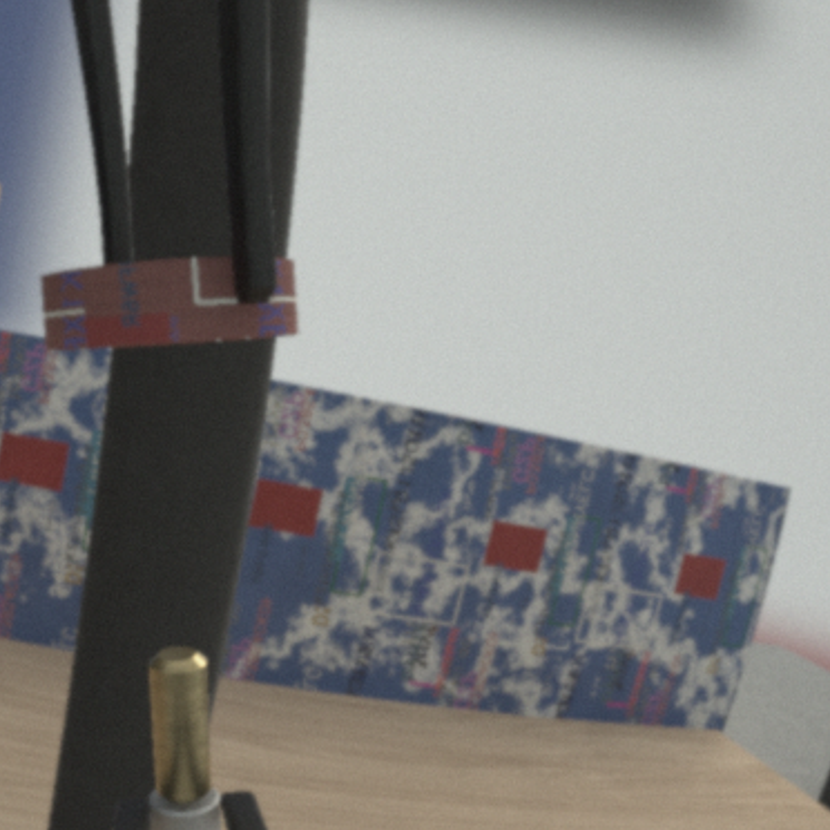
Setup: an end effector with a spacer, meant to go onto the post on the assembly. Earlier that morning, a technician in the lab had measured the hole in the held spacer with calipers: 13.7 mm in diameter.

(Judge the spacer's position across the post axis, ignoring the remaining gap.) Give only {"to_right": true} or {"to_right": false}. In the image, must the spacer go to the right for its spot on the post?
{"to_right": false}
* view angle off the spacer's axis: 89 deg
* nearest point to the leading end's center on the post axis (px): (159,342)
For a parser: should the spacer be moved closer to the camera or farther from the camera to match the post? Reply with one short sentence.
It should be moved closer to the camera.
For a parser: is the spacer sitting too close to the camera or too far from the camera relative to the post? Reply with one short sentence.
It is too far from the camera.
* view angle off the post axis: 69 deg
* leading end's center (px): (171,341)
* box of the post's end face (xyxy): [158, 646, 196, 660]
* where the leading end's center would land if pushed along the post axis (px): (188,648)
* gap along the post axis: 4.84 cm
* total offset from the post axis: 0.27 cm
